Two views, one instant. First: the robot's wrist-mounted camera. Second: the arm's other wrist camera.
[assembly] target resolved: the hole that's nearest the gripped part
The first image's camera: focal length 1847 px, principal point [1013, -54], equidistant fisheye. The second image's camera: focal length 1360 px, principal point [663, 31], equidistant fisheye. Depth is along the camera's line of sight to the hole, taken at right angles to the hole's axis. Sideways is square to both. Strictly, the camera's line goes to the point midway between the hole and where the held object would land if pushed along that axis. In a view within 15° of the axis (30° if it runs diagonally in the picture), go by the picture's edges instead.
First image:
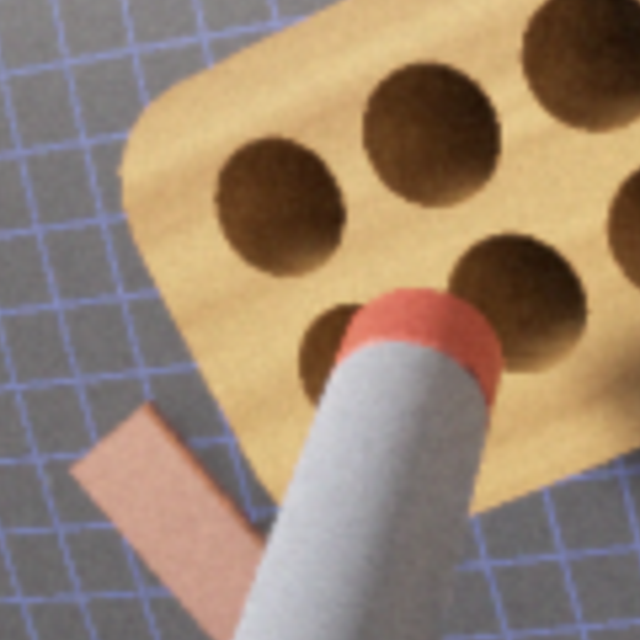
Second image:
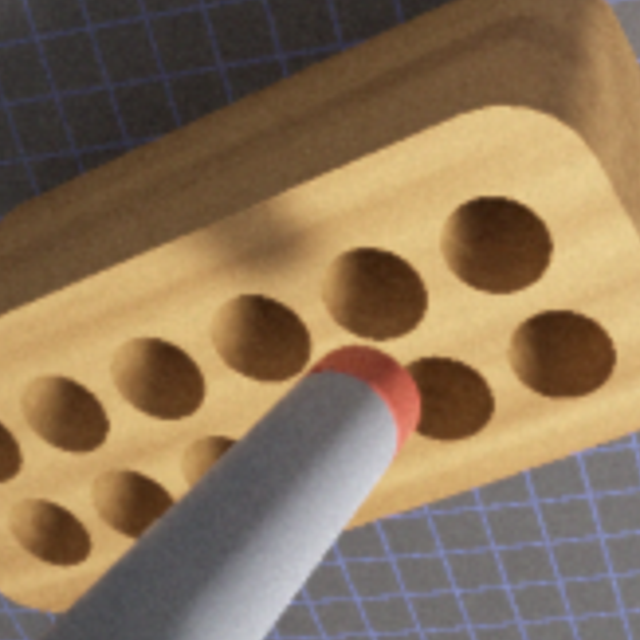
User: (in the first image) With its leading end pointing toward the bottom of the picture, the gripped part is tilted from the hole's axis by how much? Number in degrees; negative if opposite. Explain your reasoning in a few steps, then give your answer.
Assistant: Leading end at [426, 349]
30 mm back along its center line: [354, 590]
If it were straight, that would be at [286, 492]
The difference has a component of 100.5 px toward the bottom of the picture
At about 14.41 px/mm, that's 100.5 / 14.41 = 7.0 mm
Its rear end leans asin(7.0 / 30) = 13° that way, so its leading end points toward the top of the picture
Final answer: -13

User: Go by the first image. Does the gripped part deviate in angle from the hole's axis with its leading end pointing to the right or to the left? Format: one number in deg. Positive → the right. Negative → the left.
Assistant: -7

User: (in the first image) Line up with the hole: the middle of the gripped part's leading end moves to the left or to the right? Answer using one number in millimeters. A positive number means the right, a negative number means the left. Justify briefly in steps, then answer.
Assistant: Leading end at [426, 349], hole at [516, 304]
Gap along the axis ≈ 18.0 mm
Pushed straight in, it lands at [488, 287]
Its miss has a component of 26.6 px to the left
Scale that way ≈ 11.0 px/mm
Offset = 26.6 / 11.0 = 2.4 mm
Final answer: 2.4

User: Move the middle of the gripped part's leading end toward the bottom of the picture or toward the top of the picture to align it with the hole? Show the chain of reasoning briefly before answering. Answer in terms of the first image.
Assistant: Leading end at [426, 349], hole at [516, 304]
Gap along the axis ≈ 18.0 mm
Pushed straight in, it lands at [488, 287]
Its miss has a component of 16.3 px toward the top of the picture
Scale that way ≈ 11.06 px/mm
Offset = 16.3 / 11.06 = 1.5 mm
Final answer: Down
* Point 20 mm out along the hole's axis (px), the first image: [449, 377]
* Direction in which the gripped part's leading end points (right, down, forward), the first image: [-0.12, -0.32, 0.94]
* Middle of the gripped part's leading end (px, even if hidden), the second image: [366, 395]
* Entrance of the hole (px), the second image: [373, 295]
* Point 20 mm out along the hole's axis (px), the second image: [338, 394]
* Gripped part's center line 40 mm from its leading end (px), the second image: [211, 576]
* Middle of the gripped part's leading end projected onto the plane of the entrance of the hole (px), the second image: [395, 306]

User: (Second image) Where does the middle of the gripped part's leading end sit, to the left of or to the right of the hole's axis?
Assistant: Right
